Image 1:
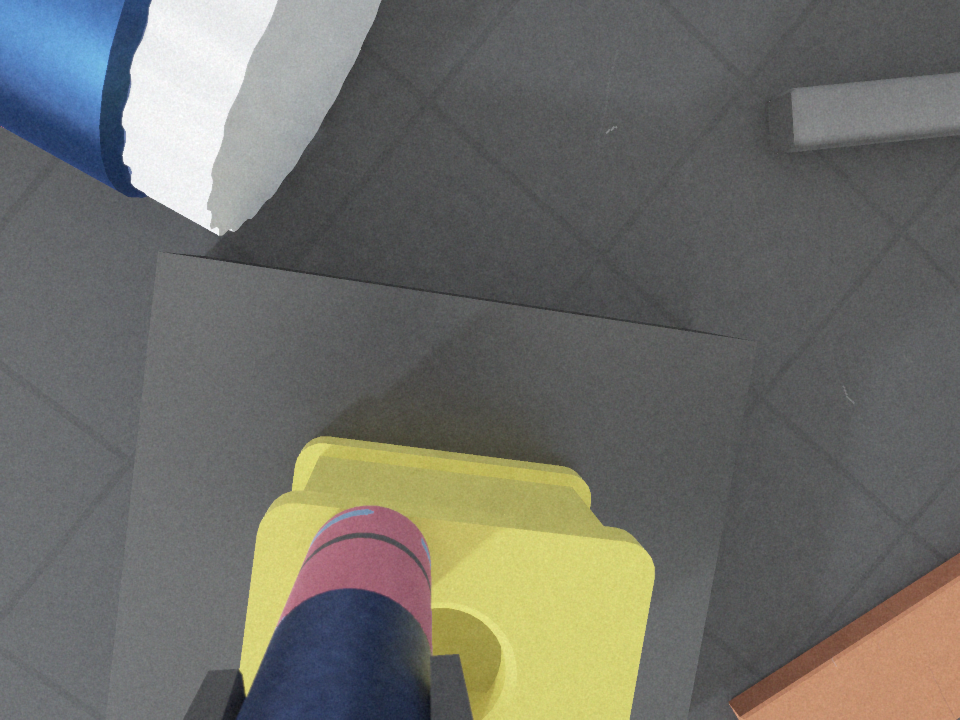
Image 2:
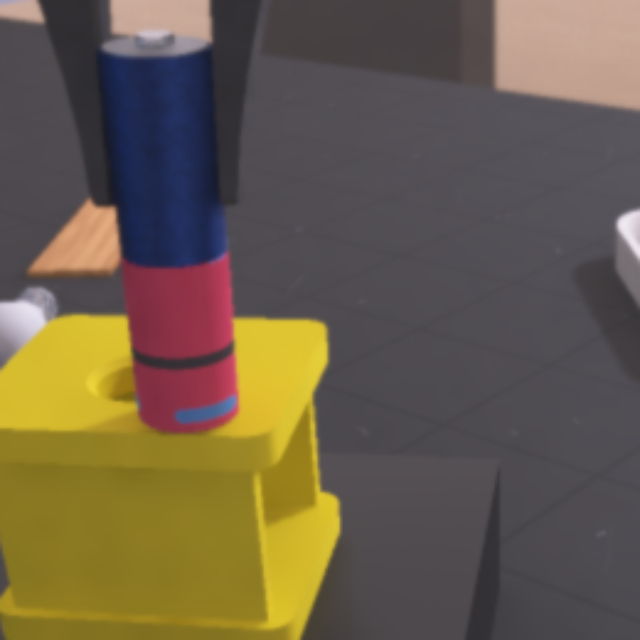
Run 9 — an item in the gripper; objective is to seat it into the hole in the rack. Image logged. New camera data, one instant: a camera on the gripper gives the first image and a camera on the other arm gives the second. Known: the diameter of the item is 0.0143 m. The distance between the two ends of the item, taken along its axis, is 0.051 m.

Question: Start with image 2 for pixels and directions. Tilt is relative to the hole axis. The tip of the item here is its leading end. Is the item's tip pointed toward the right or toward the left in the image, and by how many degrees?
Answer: Toward the left, 1.8°
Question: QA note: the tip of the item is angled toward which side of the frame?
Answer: Left
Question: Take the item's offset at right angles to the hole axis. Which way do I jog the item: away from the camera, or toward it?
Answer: away
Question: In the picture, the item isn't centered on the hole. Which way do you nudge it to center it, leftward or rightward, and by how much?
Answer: Leftward, 5 mm
